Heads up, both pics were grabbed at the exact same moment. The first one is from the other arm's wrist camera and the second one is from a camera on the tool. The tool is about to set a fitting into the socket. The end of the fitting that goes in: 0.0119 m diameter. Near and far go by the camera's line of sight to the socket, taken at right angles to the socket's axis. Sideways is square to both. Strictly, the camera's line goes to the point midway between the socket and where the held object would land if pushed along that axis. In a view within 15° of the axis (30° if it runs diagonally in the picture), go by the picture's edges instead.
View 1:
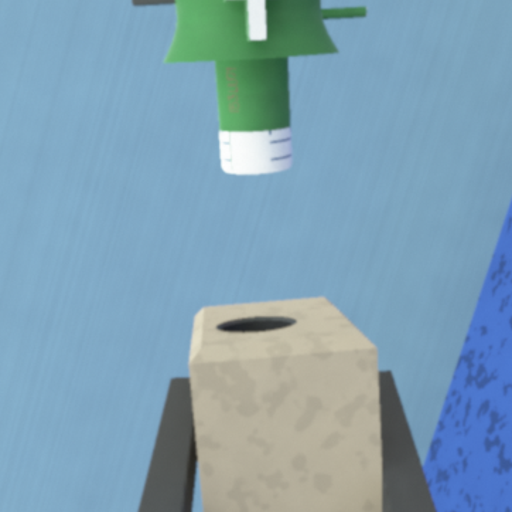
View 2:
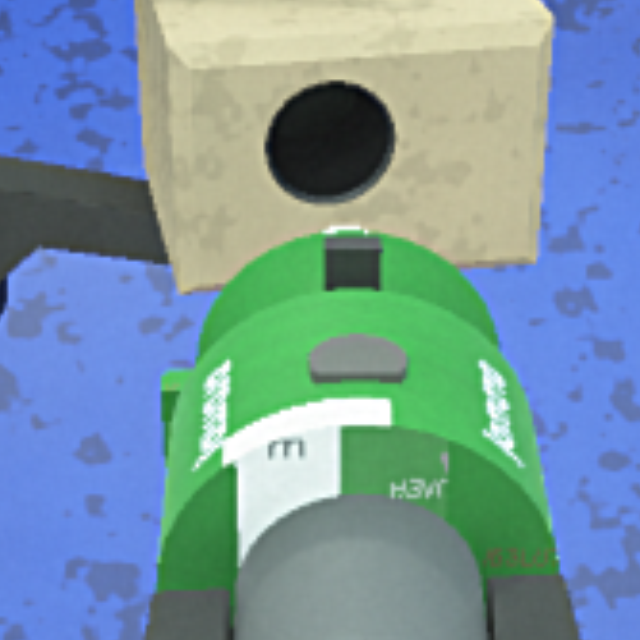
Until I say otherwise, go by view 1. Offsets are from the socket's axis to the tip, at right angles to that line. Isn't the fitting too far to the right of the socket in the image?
Yes

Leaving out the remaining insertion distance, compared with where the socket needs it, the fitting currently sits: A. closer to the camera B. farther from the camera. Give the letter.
A

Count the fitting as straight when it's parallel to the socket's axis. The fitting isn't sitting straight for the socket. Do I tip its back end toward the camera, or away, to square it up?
Away
